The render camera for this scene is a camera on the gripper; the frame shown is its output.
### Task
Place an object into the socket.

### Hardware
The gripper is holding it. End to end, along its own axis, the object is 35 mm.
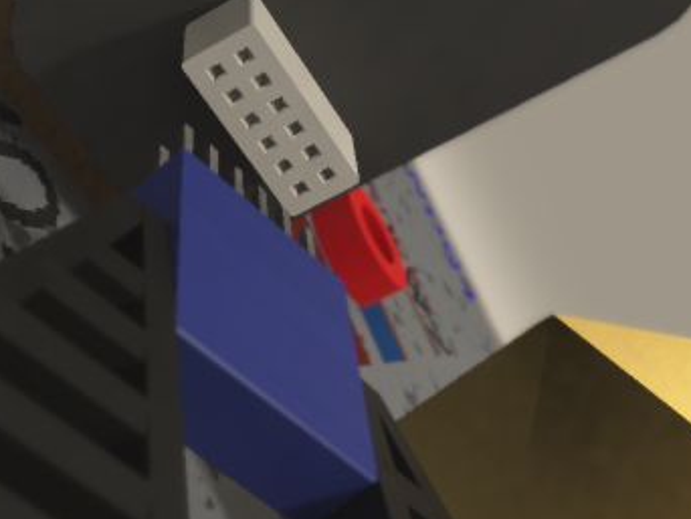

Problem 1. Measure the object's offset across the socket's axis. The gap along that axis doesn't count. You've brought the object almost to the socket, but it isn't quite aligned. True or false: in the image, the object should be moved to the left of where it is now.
False
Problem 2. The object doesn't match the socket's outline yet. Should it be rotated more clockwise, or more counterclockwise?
It should be rotated more clockwise.
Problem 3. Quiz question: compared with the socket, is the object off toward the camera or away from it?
Away from it
